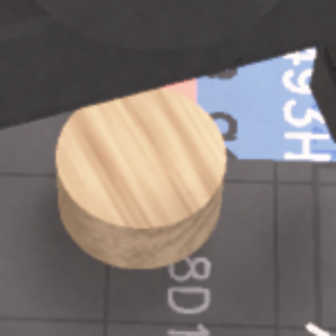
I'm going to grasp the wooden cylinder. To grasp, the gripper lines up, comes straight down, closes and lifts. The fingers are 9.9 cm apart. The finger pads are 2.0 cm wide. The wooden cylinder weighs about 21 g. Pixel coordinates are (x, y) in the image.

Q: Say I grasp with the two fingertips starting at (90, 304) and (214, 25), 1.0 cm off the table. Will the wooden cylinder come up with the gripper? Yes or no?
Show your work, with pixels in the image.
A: Way in: clear.
The fingers overlap it by 1.2 cm from their tips.
Width at the pads: 4.5 cm
Once gripped, the pads press on it head-on.
Weight: about 21 g
Center of mass: (140, 177), 0.2 cm horizontally from the middle of where it's gripped
The pads can hold that.
Answer: Yes
